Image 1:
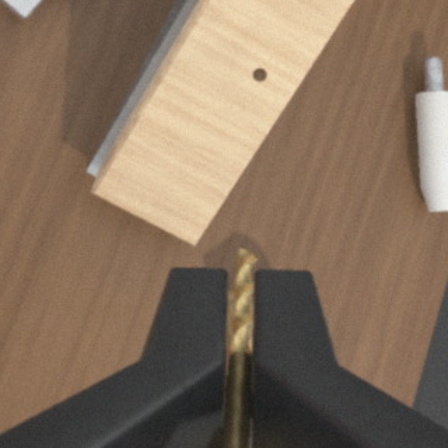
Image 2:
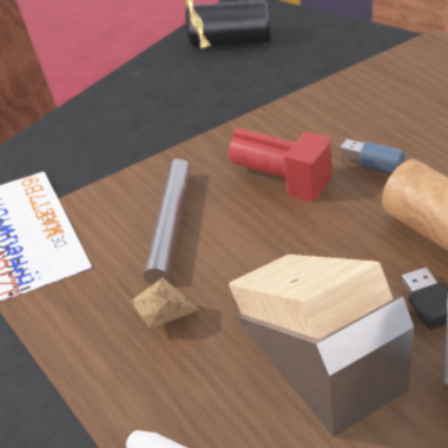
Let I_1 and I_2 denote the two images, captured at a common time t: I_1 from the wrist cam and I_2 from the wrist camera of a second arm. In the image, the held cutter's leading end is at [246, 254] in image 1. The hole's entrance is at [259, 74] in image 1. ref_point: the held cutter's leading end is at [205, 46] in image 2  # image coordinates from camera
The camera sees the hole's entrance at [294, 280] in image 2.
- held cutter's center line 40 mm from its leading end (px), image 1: [237, 419]
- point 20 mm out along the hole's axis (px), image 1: [260, 106]
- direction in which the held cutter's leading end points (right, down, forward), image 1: [0.04, -0.30, 0.95]
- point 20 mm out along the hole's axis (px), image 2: [273, 230]
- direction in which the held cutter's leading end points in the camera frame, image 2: [0.32, 0.90, 0.30]
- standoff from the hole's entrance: 83.9 mm
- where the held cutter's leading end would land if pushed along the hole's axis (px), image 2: [299, 277]
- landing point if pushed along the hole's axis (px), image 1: [249, 72]
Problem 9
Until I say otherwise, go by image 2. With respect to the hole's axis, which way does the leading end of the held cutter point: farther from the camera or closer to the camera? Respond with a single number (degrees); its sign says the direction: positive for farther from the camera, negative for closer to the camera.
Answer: -0.2
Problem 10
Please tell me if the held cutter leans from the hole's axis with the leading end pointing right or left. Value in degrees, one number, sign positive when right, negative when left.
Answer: -1.7
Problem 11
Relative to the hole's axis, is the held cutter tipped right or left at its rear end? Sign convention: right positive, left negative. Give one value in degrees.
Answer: 1.7
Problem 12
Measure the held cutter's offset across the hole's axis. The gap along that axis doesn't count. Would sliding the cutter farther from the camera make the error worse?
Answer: Yes
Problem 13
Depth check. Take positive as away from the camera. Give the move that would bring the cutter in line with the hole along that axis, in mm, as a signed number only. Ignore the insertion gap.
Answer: -1.7
